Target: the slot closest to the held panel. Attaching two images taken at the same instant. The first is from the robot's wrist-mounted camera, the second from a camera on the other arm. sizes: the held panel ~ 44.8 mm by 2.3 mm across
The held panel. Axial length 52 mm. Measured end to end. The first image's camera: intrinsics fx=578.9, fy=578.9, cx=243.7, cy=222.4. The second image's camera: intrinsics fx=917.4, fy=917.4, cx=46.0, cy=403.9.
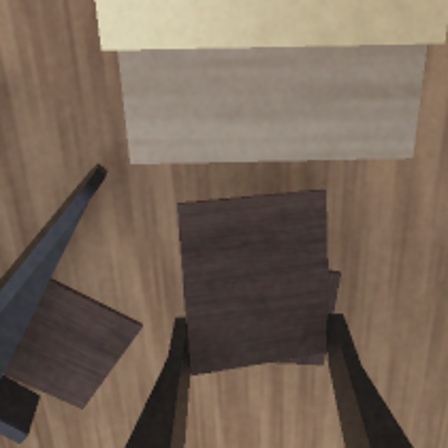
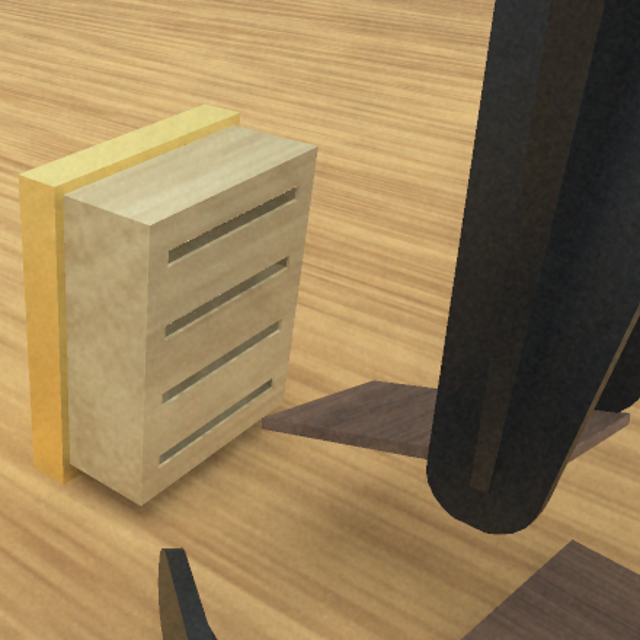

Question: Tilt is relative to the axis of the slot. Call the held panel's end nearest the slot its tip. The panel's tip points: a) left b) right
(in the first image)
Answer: a

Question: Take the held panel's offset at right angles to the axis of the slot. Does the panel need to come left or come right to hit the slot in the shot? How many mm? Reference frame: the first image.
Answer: Right, 2.5 mm

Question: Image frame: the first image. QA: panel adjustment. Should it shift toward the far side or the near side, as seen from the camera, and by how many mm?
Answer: Far side, 2.0 mm

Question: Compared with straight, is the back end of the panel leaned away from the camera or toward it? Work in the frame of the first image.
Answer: Toward the camera
